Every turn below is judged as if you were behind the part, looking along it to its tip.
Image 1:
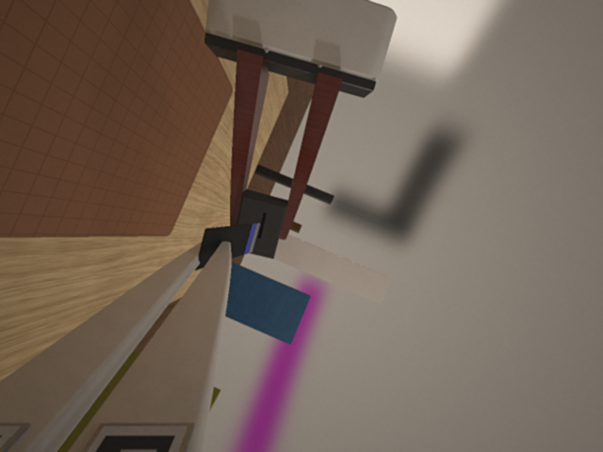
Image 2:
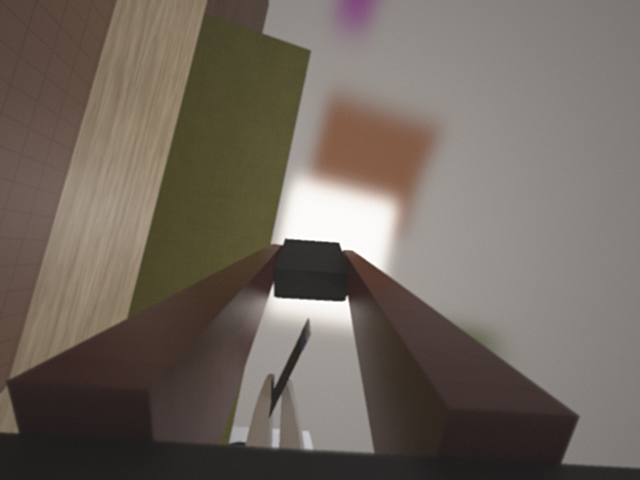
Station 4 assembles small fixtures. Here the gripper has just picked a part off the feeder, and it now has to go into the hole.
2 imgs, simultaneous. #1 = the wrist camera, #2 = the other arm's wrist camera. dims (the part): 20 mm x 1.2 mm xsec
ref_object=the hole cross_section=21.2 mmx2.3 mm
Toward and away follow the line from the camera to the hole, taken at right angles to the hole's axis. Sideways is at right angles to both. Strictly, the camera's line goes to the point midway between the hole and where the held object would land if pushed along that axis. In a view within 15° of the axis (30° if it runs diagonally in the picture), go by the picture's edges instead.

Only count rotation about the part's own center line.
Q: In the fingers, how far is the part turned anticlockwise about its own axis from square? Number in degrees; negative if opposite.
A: -18
